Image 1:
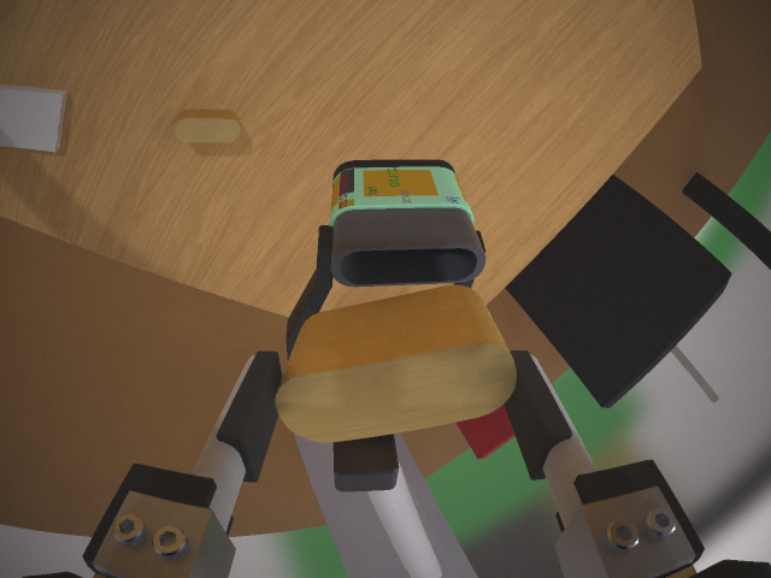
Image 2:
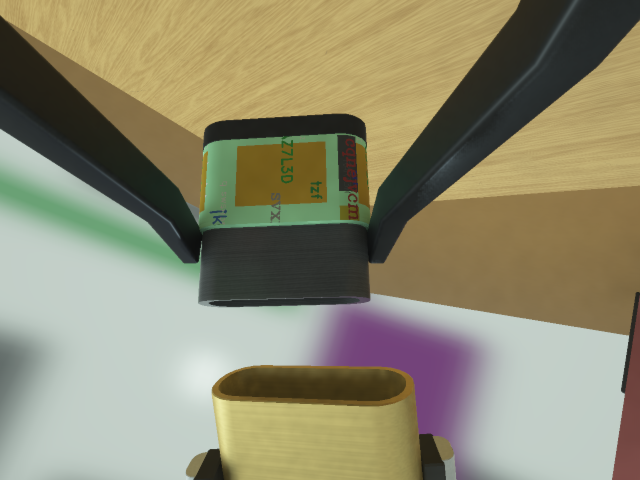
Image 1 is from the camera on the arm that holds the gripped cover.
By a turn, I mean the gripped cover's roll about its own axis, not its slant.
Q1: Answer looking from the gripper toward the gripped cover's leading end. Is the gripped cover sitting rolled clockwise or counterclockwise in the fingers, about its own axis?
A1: Counterclockwise

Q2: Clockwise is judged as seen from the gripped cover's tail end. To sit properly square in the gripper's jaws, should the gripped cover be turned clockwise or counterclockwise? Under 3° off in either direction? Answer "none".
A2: Clockwise

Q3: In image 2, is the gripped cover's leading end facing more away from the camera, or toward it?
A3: Toward

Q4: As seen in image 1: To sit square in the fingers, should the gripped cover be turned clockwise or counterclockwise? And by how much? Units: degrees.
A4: Clockwise, 13°
